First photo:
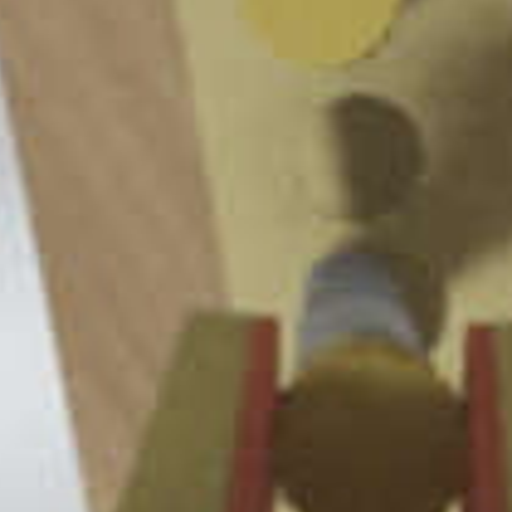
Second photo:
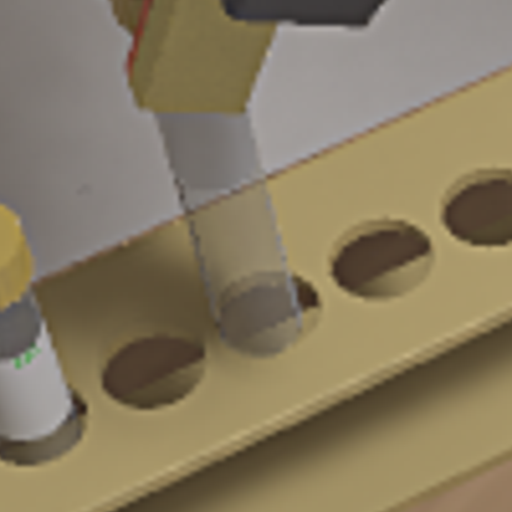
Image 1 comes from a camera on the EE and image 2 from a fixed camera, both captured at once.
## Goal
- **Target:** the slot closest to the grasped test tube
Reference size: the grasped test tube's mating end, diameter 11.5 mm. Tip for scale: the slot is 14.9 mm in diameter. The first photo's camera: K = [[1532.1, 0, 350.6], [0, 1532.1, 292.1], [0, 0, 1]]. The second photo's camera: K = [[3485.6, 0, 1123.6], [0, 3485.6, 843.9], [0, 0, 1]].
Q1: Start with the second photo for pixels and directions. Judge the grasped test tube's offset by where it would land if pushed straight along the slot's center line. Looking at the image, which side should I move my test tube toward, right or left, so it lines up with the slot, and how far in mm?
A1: Right, 1.4 mm

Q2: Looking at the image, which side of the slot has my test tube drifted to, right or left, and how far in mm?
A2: Left, 1.4 mm

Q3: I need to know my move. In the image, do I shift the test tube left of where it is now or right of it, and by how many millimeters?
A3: Right of it, 1.4 mm

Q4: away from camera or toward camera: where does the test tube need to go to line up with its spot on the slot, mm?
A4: away from camera, 4.1 mm

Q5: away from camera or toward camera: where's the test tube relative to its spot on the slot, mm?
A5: toward camera, 4.1 mm

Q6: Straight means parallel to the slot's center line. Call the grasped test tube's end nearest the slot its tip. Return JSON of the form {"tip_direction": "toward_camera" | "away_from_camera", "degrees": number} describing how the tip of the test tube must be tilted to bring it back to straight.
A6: {"tip_direction": "away_from_camera", "degrees": 2}

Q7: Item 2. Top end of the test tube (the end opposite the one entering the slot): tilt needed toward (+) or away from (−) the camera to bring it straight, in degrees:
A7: 2°
